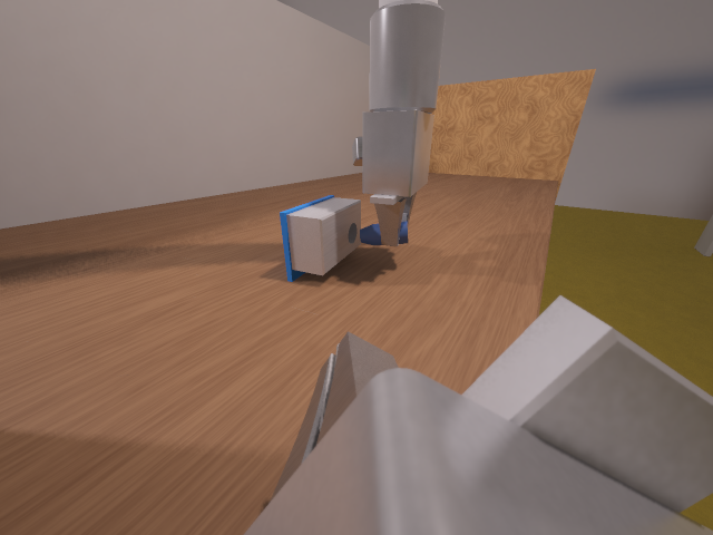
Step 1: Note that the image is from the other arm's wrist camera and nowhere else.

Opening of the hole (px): [352, 233]
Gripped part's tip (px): [360, 235]
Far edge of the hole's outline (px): [356, 234]
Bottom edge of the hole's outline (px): [351, 244]
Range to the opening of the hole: 30.3 cm
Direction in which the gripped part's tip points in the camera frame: [-0.98, 0.06, 0.17]
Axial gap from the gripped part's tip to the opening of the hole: 11.8 mm
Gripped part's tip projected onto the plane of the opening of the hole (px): [350, 234]
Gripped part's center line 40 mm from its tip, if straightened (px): [396, 240]
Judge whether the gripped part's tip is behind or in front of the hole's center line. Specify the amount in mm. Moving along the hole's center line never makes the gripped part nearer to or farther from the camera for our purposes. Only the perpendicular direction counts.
Can't tell exactly from this view: probably between 13.0 mm in front and 1.0 mm behind. I'd look again from closer, or from another side.
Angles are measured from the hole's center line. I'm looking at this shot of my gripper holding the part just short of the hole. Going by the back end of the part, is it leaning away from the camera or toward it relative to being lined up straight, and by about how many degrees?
Away from the camera, 13°
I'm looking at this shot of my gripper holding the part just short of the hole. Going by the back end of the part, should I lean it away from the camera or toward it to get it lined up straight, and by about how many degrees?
Toward the camera, 13°
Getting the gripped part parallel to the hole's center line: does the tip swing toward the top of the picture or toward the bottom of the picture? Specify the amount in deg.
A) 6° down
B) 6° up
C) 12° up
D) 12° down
C
